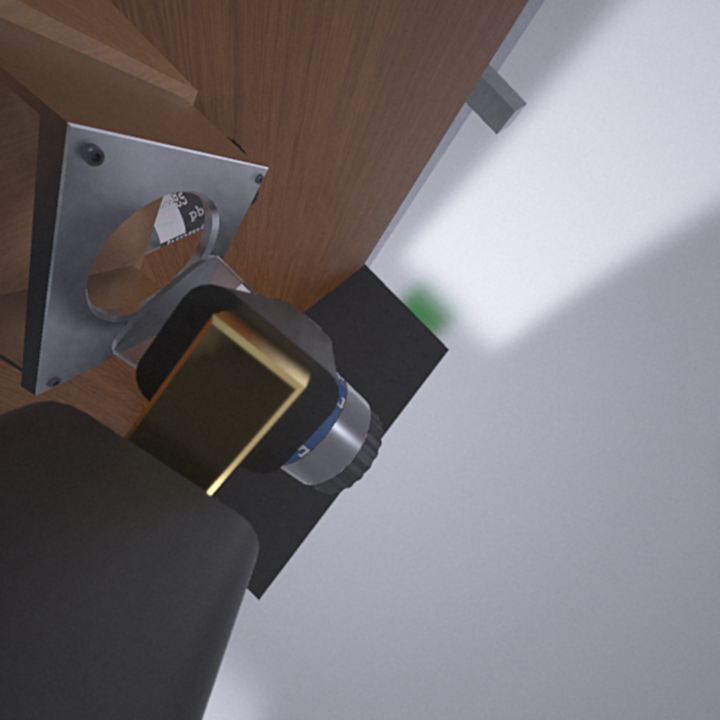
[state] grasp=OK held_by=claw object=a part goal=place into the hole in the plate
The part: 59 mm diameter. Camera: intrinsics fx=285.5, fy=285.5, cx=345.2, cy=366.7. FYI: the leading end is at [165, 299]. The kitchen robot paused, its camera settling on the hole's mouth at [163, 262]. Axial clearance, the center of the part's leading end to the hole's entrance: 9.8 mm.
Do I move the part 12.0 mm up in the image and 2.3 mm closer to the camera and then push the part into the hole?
Not yet. Tilt the part's back end 2.7 deg up in the image and 15.3 deg closer to the camera, pivoting on its leading end. Then make that move, and guide it straight in.
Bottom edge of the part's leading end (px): [116, 346]
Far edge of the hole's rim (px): [186, 283]
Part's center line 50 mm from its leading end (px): [254, 373]
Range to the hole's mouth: 15.1 cm
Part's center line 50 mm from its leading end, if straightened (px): [258, 372]
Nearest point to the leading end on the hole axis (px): [183, 278]
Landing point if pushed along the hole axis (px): [145, 284]
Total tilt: 15.5 deg
